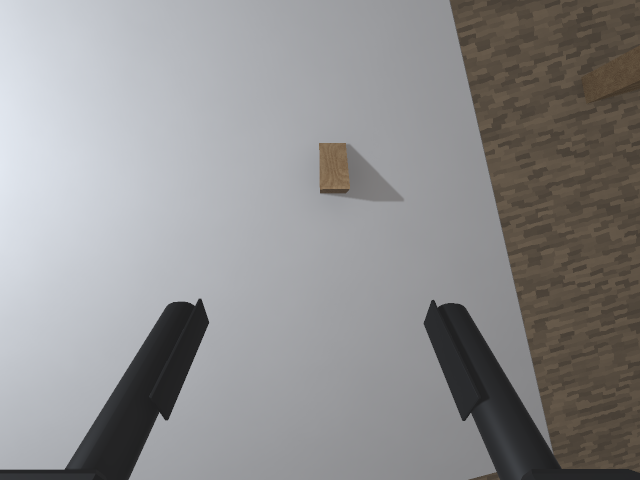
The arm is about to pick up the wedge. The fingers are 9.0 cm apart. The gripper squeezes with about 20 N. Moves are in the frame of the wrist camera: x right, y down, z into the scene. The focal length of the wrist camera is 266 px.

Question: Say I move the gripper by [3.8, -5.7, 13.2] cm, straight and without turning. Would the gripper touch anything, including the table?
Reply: No

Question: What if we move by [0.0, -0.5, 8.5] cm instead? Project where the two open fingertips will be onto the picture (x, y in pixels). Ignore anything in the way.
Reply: [256, 272] and [380, 273]

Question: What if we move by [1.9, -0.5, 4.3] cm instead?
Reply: [271, 281] and [430, 282]
